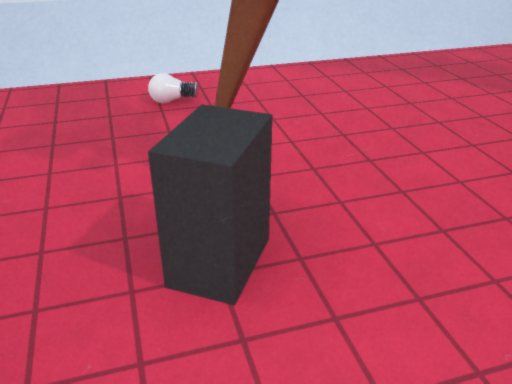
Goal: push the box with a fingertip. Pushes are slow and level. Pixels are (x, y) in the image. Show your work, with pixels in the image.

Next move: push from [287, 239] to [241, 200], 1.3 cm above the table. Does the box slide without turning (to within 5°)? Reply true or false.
Center of mass: [217, 202]
Looking along the push, its line passes 3.9 cm right of the center of mass.
Pushing on the right turns it counterclockwise.
Answer: false
